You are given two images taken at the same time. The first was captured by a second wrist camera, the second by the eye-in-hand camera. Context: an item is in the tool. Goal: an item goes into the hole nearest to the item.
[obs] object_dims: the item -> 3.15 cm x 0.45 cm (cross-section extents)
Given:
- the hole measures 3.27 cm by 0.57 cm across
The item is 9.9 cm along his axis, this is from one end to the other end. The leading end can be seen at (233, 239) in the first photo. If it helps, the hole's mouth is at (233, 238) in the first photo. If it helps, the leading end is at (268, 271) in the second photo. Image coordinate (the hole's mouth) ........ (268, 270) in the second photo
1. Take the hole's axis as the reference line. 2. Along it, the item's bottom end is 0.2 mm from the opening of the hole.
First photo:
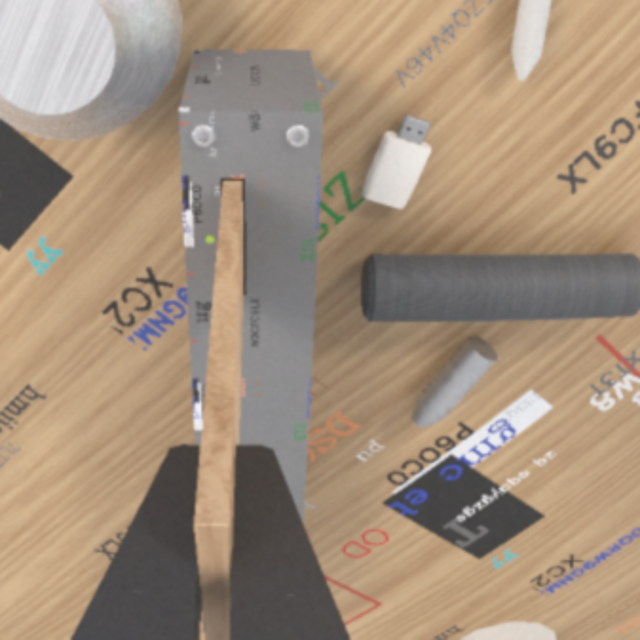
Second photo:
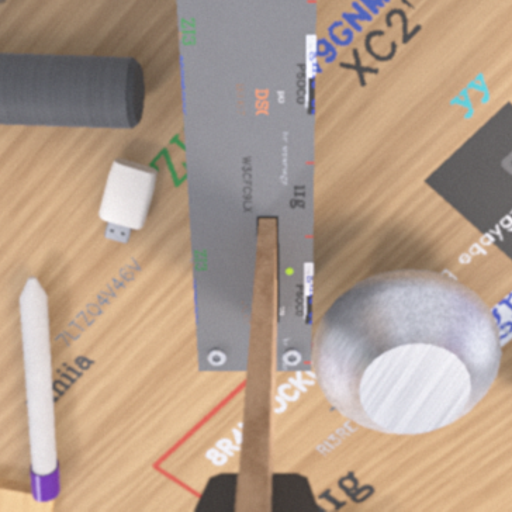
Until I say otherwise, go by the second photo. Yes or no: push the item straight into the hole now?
Yes. It's lined up and straight, so slide it straight in.
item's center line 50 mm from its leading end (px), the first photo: (226, 374)
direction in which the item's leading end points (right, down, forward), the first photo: [0.00, -0.38, 0.92]
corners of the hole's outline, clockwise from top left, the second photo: (256, 215), (278, 215), (279, 322), (258, 322)
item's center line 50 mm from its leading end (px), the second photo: (262, 395)
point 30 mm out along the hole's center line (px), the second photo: (264, 336)
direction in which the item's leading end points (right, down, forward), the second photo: [0.00, -0.38, 0.93]
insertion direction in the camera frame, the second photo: [0.00, -0.38, 0.93]
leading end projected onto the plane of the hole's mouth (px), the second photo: (268, 271)
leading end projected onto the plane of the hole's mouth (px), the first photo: (233, 238)
